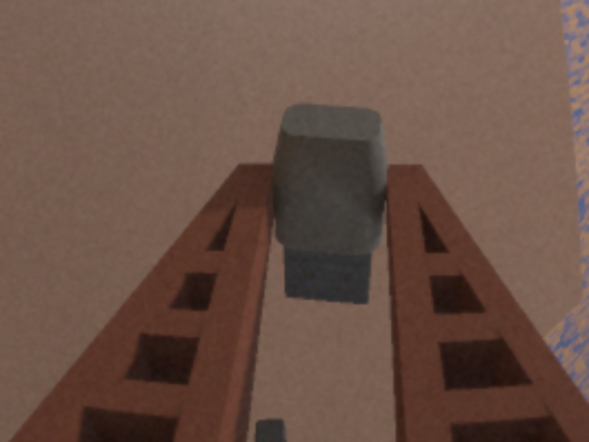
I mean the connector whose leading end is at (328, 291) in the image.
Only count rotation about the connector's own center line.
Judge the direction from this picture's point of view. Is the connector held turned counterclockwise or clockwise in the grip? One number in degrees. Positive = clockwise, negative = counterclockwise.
+4
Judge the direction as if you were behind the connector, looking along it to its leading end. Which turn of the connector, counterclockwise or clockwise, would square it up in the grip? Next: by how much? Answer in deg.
4° counterclockwise
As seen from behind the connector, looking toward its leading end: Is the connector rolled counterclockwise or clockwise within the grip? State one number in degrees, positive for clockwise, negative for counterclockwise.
+4
